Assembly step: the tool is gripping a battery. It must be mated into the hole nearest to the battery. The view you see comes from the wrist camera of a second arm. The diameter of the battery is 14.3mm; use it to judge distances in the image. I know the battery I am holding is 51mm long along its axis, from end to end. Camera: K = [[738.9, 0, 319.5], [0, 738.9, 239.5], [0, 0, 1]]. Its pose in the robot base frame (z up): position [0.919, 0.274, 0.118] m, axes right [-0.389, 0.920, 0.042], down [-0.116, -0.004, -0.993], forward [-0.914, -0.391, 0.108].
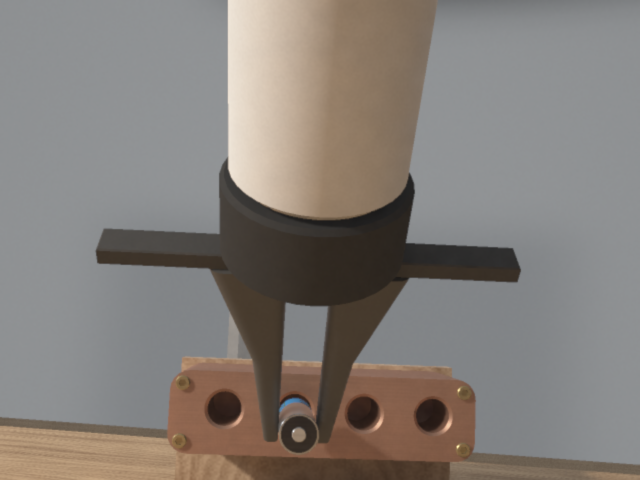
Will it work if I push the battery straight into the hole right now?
Yes. It's lined up and straight, so push it straight in.
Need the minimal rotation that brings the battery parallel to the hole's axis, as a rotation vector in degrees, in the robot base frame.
[0, 0, 0]
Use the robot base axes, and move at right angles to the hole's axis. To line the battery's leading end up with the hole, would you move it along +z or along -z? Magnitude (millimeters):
+z, 0.1 mm
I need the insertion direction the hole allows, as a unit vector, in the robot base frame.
[-0.90, -0.44, 0.00]
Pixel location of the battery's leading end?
(295, 415)
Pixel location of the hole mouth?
(294, 411)
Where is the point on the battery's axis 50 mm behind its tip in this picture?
(299, 434)
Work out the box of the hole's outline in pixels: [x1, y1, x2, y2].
[277, 394, 311, 428]
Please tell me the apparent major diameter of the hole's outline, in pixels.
35 px
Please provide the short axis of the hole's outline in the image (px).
34 px
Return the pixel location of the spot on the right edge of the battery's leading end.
(312, 415)
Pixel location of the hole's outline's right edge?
(311, 411)
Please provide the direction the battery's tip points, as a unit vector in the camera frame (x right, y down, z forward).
[-0.06, 0.10, 0.99]
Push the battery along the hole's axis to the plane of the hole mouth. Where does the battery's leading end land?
(294, 411)
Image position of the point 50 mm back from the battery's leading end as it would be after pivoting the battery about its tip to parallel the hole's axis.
(299, 434)
